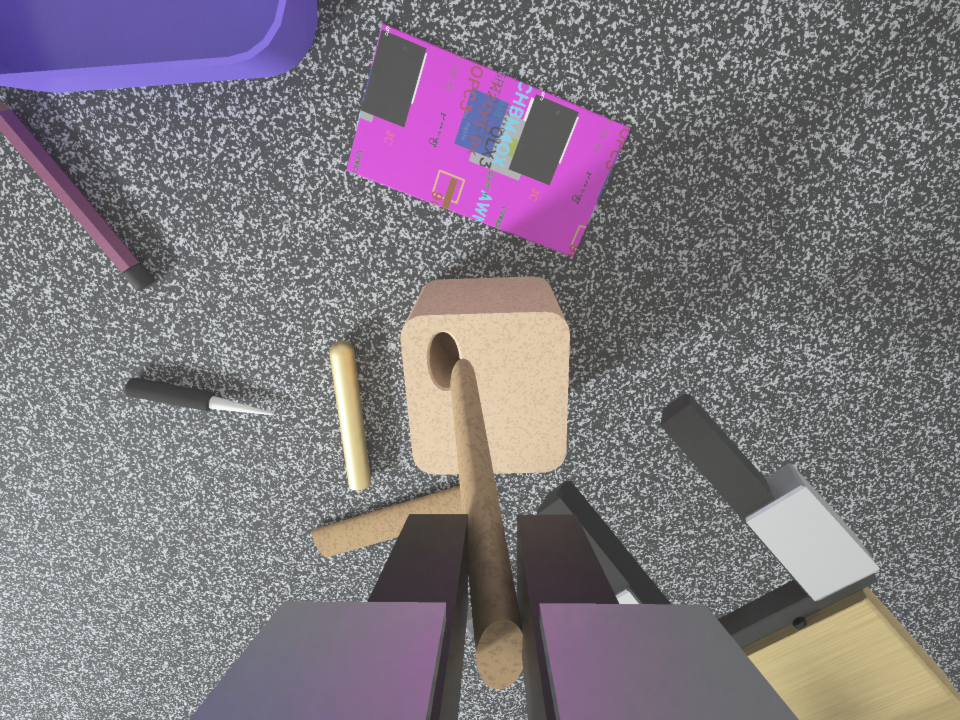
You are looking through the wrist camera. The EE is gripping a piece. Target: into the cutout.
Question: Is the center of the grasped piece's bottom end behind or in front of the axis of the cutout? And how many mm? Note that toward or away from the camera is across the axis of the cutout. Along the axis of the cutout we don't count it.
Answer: 2.1 mm in front
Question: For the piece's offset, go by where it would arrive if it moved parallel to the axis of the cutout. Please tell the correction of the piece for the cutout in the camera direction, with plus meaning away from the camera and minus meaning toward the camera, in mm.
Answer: +2.1 mm
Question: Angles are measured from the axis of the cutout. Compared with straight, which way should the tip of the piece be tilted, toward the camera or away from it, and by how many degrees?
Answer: Away from the camera, 4°
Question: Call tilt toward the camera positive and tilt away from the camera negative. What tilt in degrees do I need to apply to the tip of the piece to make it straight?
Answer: -4°
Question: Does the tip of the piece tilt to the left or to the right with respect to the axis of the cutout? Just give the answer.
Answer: Left
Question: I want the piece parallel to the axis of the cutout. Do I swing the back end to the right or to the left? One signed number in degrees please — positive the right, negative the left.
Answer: -8
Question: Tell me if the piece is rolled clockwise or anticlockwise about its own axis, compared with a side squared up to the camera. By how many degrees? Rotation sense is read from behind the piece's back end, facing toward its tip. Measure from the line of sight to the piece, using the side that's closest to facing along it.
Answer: 5 deg clockwise
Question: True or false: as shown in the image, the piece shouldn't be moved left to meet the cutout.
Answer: False
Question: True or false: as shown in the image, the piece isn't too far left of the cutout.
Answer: True
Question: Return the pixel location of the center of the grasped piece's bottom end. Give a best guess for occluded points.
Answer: (463, 385)
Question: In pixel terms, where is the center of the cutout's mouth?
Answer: (444, 361)
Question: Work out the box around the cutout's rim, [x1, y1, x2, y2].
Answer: [429, 333, 459, 388]
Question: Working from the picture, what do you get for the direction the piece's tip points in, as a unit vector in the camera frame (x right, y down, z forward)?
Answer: [-0.10, -0.47, 0.88]
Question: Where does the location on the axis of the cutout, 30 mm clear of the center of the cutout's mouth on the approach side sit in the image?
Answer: (437, 392)
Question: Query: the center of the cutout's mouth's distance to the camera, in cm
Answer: 21.3 cm
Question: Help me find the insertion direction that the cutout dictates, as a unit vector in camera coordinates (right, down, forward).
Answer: [0.02, -0.38, 0.92]
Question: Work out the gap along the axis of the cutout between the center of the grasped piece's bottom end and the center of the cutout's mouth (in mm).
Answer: 24.2
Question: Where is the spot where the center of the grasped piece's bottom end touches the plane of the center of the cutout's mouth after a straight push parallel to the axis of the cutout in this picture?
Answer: (466, 360)
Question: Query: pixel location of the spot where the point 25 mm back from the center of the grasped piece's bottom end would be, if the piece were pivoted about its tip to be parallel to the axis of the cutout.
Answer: (459, 417)
